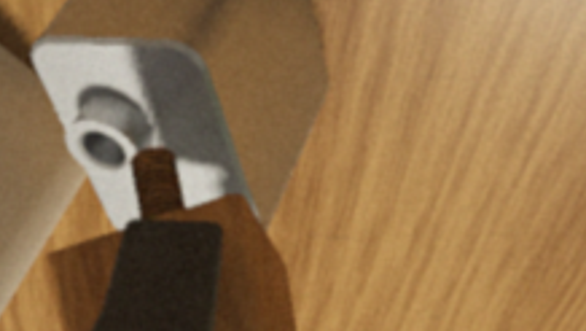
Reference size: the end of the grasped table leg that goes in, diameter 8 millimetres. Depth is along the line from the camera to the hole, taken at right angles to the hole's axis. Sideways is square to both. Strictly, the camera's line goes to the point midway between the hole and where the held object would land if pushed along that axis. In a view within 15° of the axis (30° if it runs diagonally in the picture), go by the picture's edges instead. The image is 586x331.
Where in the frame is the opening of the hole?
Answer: x=102, y=150
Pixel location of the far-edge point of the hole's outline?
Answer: x=95, y=163
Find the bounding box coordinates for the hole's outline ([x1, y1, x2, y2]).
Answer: [80, 132, 124, 168]
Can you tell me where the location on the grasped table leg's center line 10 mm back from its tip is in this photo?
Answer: x=162, y=209
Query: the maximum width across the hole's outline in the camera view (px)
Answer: 49
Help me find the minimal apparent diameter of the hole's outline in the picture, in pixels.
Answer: 29
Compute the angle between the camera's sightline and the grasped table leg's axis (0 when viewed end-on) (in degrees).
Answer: 57.3
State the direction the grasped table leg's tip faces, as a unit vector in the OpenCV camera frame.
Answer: [-0.24, -0.86, 0.46]
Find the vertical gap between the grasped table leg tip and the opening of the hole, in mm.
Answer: 3.9
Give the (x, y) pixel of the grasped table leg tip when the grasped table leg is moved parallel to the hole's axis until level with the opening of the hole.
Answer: x=161, y=143
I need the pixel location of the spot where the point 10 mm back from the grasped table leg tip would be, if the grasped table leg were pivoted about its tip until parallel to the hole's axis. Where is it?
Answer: x=128, y=201
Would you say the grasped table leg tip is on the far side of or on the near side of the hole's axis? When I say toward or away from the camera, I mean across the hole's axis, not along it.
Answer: Near side
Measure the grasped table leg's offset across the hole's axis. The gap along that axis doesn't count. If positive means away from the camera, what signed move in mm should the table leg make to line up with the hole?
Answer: +10.3 mm
